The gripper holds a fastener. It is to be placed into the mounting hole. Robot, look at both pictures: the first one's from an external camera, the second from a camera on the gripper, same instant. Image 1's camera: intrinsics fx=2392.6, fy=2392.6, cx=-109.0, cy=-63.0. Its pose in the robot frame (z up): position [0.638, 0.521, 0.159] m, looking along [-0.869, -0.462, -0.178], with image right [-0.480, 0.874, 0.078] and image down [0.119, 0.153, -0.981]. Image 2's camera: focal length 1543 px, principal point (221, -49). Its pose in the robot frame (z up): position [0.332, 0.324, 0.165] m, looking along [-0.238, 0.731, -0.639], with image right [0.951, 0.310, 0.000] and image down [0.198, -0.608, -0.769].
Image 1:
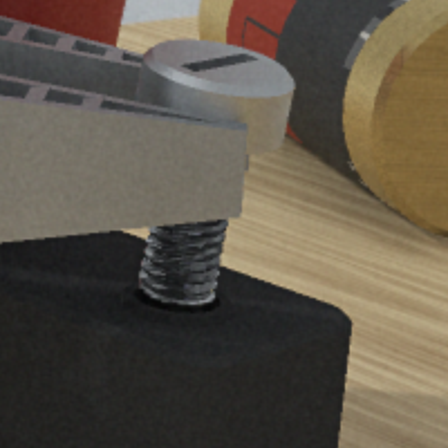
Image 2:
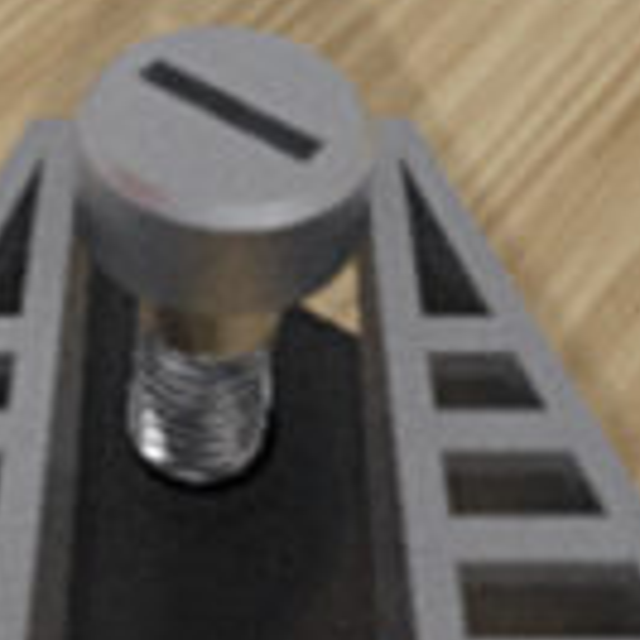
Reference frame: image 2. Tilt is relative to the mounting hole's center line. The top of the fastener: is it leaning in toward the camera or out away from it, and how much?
Out away from the camera, 5 degrees
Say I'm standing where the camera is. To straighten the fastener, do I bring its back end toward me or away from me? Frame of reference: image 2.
Toward
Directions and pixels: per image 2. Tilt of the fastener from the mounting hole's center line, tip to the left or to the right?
left
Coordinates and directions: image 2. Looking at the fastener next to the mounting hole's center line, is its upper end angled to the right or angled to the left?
right
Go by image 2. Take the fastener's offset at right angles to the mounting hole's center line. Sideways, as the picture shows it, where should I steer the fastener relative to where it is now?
Further right
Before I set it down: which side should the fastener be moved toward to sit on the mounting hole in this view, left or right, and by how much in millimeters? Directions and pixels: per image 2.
Right, 1 millimeter
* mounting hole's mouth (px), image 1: (177, 298)
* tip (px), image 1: (175, 291)
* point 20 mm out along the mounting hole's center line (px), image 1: (190, 171)
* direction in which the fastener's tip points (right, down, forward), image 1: [-0.15, 0.95, 0.26]
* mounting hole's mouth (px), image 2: (205, 429)
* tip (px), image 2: (196, 427)
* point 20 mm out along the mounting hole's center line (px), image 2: (203, 288)
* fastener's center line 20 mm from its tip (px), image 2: (212, 270)
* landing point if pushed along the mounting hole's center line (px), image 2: (196, 432)
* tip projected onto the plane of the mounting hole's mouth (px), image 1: (174, 296)
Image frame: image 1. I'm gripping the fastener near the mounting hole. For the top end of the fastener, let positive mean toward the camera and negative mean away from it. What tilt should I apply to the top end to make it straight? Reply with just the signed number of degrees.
-4
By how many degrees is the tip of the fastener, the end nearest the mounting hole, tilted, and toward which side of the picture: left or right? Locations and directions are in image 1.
5° to the left
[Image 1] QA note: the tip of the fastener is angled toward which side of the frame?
Left
